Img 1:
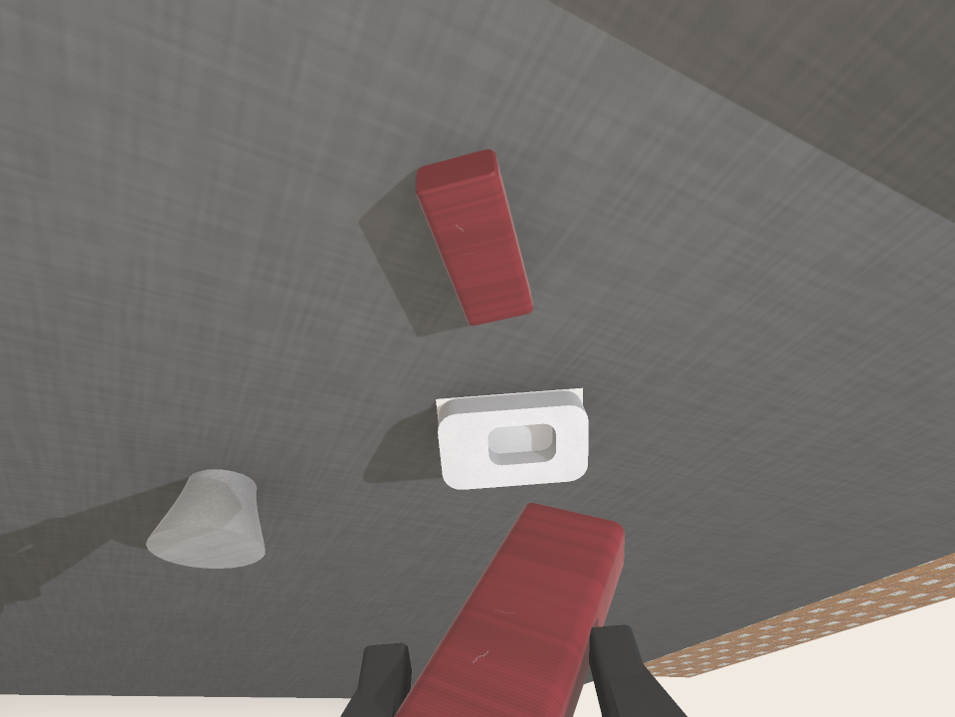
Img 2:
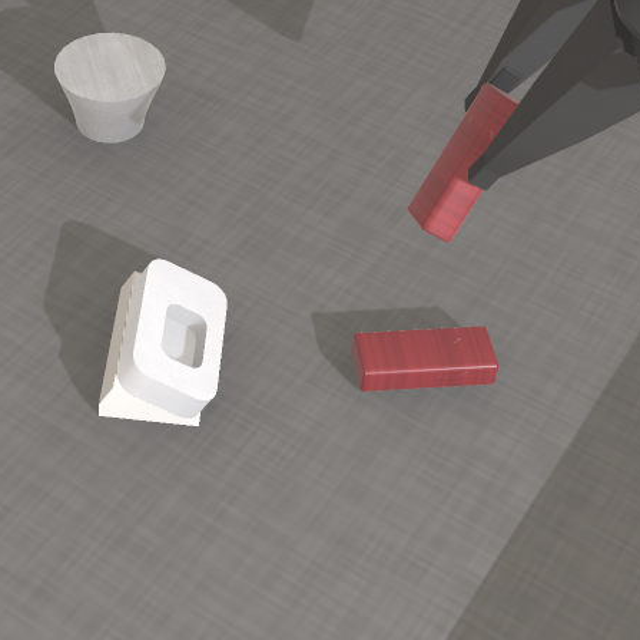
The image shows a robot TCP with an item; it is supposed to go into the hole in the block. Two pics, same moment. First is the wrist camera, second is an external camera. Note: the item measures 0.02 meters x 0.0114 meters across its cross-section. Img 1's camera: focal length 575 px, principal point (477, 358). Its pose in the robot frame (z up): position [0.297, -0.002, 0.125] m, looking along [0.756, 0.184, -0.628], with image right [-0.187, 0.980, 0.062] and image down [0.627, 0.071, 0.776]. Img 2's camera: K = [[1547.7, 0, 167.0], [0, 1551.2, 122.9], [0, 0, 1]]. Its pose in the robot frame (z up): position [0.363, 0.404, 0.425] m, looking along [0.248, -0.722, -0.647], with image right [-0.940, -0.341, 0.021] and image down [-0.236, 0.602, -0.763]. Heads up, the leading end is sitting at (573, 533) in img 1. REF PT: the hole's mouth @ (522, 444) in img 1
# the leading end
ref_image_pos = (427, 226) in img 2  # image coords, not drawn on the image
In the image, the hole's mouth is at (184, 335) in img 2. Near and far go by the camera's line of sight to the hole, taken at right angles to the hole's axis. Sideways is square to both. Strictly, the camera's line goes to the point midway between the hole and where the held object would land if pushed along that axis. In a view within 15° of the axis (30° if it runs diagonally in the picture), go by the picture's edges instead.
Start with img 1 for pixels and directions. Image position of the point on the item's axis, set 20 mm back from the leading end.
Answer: (538, 608)
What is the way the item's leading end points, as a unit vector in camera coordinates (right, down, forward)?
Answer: [0.43, -0.37, 0.82]
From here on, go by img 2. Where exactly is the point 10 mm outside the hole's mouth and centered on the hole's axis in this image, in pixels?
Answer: (198, 319)
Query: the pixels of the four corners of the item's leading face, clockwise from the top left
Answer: (406, 209), (431, 223), (448, 243), (422, 229)
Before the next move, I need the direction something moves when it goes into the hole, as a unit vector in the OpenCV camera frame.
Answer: [-0.48, 0.63, 0.61]
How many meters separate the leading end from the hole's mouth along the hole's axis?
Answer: 0.0928 m
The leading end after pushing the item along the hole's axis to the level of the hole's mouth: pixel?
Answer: (276, 381)
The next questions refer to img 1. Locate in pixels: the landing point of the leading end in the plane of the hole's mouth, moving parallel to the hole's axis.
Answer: (522, 350)
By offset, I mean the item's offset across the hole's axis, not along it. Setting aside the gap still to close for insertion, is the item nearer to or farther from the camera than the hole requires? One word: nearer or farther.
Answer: nearer
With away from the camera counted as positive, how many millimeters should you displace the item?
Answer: 37.0 mm
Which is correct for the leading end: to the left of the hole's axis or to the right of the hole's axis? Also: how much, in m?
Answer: 0.0077 m right
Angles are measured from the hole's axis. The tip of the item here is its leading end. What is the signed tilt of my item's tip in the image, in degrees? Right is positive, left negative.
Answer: 26.8°
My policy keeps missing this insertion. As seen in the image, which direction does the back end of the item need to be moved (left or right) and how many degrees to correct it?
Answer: Right, 26.8 degrees
